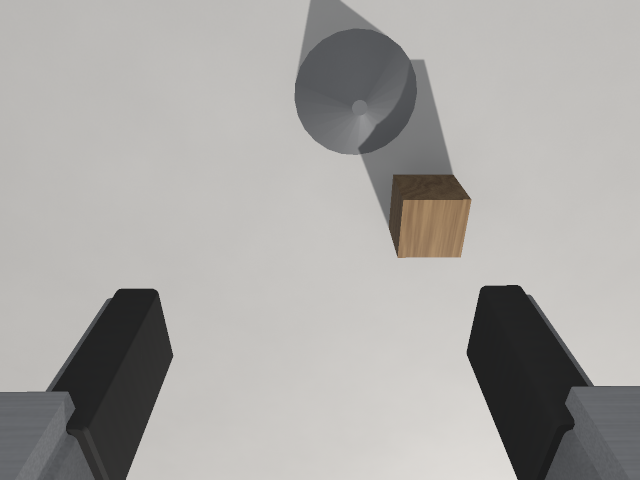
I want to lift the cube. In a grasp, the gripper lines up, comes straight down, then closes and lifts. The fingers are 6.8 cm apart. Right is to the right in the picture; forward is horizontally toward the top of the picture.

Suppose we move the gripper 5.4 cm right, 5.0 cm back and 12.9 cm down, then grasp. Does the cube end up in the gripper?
Yes
